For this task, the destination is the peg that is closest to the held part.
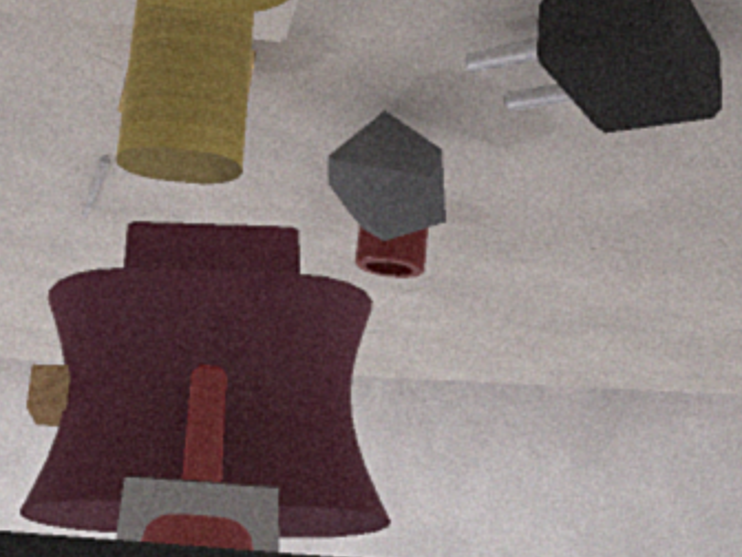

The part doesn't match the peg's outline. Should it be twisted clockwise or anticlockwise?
clockwise
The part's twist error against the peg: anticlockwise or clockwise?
The twist error is anticlockwise.
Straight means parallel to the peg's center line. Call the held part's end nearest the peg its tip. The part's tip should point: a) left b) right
b
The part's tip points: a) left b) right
a
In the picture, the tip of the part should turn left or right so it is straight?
right
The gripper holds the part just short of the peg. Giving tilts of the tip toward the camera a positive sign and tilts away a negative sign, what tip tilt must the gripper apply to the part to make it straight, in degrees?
+11°
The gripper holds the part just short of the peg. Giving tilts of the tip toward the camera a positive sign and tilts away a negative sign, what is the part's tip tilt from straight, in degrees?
-11°
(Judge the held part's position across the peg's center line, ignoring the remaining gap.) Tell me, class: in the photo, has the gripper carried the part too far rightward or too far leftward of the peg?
It has carried it too far rightward.
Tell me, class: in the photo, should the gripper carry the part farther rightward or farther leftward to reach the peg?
It should carry it farther leftward.
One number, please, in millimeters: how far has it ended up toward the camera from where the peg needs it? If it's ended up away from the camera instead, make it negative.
-8 mm
